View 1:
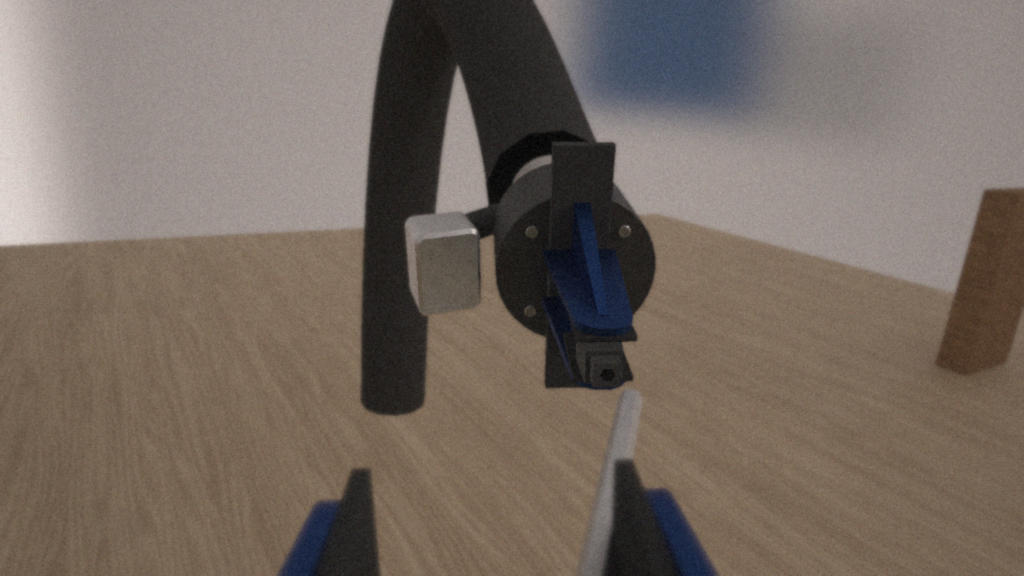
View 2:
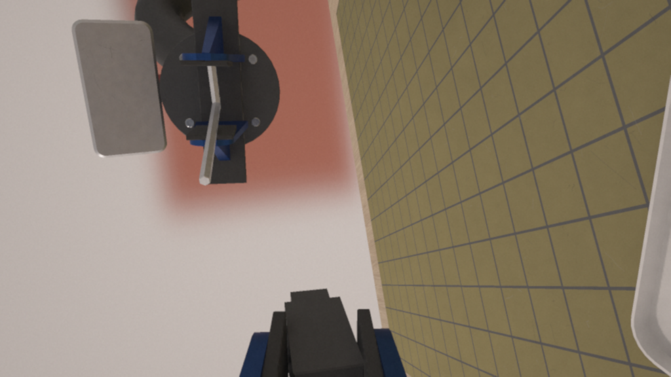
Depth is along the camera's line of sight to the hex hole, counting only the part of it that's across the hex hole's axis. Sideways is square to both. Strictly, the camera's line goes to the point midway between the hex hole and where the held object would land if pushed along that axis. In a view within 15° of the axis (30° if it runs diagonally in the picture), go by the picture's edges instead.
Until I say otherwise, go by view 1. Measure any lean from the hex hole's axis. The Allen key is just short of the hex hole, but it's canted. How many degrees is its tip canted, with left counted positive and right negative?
-16°
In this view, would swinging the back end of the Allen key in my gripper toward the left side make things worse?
Yes
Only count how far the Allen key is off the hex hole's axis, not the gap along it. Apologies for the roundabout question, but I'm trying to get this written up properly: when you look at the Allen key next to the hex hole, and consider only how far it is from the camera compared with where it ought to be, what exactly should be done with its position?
Move it farther from the camera
